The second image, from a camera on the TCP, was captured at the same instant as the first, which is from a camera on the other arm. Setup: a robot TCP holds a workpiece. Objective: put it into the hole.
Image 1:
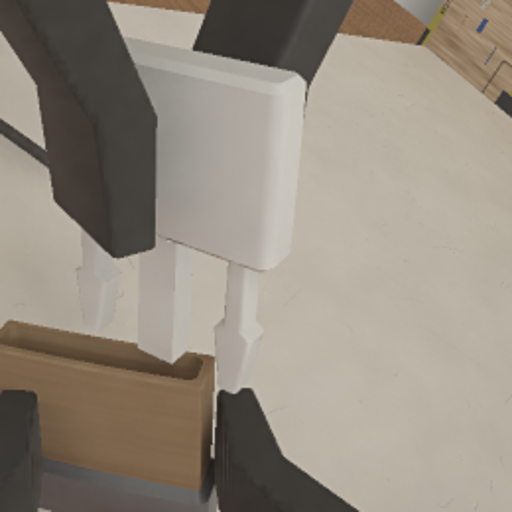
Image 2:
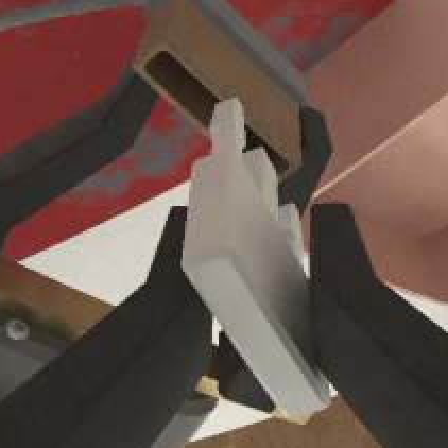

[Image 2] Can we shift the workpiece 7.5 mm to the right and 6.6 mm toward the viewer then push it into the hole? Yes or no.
No. That move goes the wrong way. Roll the workpiece 19.6° anticlockwise, as seen from its back end. Move the workpiece 7.5 mm to the left and 6.6 mm toward the viewer. Then slide it straight in.

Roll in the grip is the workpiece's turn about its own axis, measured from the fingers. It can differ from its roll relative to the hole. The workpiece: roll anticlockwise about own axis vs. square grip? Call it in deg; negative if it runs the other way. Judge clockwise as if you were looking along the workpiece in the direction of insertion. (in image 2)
23.1
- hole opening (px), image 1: (98, 352)
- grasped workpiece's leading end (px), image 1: (162, 351)
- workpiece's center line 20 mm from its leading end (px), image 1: (166, 231)
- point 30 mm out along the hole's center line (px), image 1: (86, 169)
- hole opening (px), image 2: (218, 118)
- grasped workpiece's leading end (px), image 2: (258, 162)
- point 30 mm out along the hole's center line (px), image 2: (203, 221)
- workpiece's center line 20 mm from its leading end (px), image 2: (259, 233)
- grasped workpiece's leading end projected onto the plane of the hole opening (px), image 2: (258, 155)
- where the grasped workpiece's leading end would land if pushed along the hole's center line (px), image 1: (163, 363)
